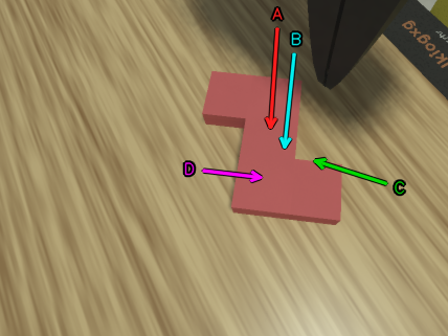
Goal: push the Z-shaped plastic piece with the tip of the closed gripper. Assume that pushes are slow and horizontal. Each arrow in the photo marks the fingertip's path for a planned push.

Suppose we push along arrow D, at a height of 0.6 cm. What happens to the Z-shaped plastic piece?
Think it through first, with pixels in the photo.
The push goes from (203, 170) to (260, 177).
In the photo, it goes mostly right.
The center of mass is at (269, 142).
The push's line passes below the center of mass.
Pushing right, below the center of mass, turns it counterclockwise.
Answer: It slides, and turns counterclockwise by about 20° (seen from above).
